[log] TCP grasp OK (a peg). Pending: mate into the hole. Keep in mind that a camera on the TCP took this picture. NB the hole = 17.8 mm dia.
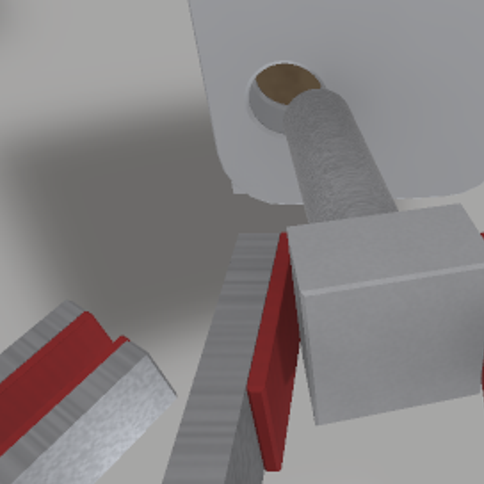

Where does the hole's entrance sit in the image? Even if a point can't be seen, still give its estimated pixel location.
[287, 101]
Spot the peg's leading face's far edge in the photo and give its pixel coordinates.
[316, 146]
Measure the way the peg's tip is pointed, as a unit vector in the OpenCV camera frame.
[-0.24, -0.59, 0.77]
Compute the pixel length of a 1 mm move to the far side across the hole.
4.0
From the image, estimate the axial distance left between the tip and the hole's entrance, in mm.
2.3 mm
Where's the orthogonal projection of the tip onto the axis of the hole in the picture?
[286, 105]
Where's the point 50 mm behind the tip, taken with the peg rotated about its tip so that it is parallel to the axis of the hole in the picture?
[319, 245]
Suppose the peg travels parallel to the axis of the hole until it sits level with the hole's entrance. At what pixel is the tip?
[317, 115]
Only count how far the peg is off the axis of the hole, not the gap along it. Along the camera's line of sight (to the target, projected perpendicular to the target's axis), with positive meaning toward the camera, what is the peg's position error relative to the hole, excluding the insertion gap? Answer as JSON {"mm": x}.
{"mm": -3.1}
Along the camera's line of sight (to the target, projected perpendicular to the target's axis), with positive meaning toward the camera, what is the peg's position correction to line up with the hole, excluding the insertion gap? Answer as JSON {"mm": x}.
{"mm": 3.1}
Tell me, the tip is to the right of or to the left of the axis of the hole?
Right
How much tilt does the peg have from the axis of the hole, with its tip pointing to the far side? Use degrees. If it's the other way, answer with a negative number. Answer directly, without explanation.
+2
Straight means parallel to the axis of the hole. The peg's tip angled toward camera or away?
away
